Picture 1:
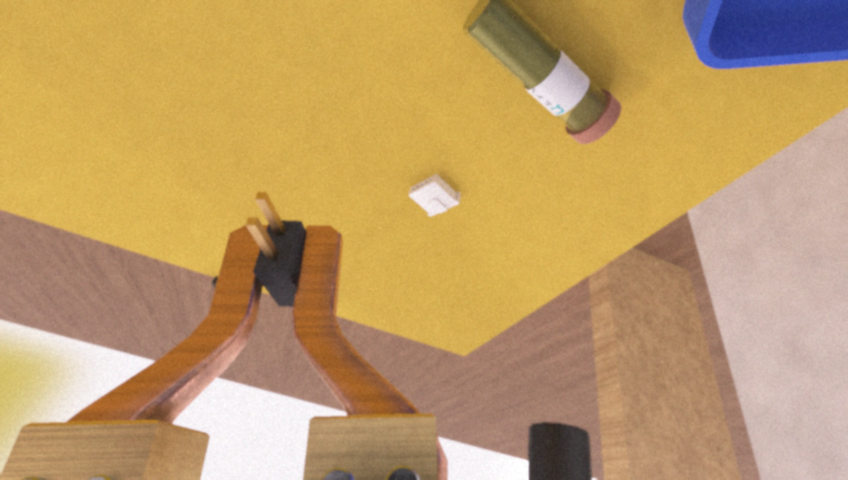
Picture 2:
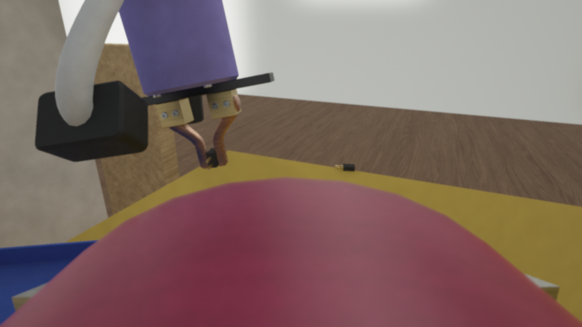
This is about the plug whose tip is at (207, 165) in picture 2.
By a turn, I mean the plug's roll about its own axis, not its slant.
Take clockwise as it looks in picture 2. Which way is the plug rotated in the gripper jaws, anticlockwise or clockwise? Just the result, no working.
clockwise
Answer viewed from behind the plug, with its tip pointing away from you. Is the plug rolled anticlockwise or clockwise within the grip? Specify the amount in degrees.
5° anticlockwise
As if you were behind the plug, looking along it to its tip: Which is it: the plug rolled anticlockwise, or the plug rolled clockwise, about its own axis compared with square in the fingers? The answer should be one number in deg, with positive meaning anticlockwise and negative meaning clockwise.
5
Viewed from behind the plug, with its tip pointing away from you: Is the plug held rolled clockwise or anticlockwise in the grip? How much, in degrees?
5° anticlockwise
